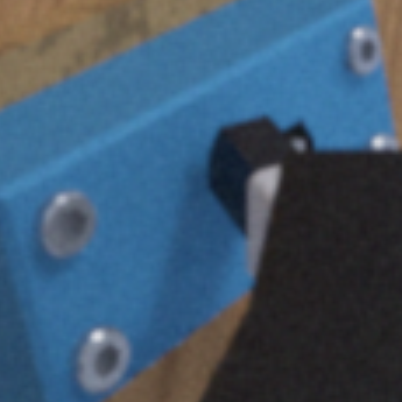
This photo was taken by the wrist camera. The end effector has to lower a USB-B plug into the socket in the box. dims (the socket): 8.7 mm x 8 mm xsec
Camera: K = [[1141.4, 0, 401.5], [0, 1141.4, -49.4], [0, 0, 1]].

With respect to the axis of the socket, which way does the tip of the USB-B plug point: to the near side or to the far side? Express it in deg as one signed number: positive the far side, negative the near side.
13

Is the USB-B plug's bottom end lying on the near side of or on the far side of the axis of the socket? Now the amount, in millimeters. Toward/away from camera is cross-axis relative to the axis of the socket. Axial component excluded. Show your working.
Tip at (242, 149), socket at (291, 160)
Gap along the axis ≈ 3.4 mm
Pushed straight in, it lands at (220, 144)
Its miss has a component of 72.1 px to the near side
Scale that way ≈ 6.11 px/mm
Offset = 72.1 / 6.11 = 11.8 mm
So: near side, 11.8 mm

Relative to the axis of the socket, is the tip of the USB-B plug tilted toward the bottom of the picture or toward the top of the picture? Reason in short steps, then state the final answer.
Tip at (242, 149)
10 mm back along its center line: (283, 199)
If it were straight, that would be at (313, 162)
The difference has a component of 41.8 px toward the bottom of the picture
At about 10.17 px/mm, that's 41.8 / 10.17 = 4.1 mm
Its rear end leans asin(4.1 / 10) = 24° that way, so its tip points toward the top of the picture
So: up
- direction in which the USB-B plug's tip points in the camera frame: [-0.52, -0.37, 0.77]
